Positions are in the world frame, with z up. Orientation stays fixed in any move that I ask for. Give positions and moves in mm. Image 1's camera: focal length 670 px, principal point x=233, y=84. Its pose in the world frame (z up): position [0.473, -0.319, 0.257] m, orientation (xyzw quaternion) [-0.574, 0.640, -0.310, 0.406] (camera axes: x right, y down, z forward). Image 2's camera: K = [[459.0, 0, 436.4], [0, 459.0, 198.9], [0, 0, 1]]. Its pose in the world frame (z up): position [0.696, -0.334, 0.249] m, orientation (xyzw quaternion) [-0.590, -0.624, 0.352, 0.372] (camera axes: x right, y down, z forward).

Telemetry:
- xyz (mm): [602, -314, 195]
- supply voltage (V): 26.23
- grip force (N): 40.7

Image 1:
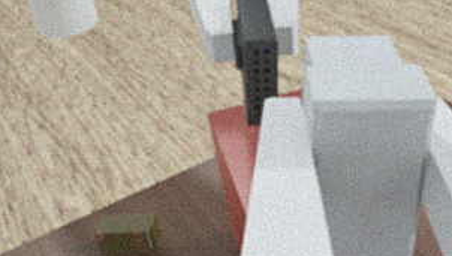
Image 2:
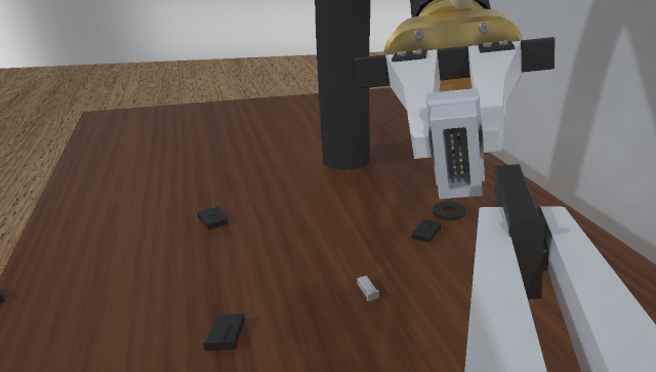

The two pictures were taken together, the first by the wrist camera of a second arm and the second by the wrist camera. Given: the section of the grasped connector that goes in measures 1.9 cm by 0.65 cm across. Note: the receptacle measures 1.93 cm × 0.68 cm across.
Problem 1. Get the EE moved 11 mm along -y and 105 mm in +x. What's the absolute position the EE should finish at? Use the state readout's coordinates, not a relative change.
[707, -325, 195]
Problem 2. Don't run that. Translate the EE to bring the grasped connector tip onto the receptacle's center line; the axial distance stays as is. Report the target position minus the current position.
[0, -13, 3]
